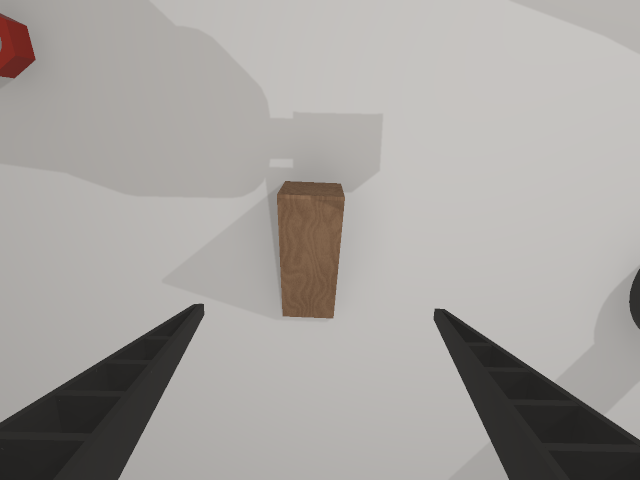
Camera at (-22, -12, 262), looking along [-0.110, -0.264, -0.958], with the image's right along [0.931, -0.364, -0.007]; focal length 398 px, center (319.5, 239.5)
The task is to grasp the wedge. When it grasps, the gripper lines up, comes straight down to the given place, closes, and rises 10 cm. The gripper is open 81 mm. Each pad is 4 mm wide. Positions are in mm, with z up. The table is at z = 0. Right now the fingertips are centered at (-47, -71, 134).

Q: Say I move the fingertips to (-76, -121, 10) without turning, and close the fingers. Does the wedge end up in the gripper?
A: No.

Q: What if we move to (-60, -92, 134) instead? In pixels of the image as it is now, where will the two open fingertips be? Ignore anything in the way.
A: (196, 369) and (415, 374)

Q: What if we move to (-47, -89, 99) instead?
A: (244, 307) and (424, 310)
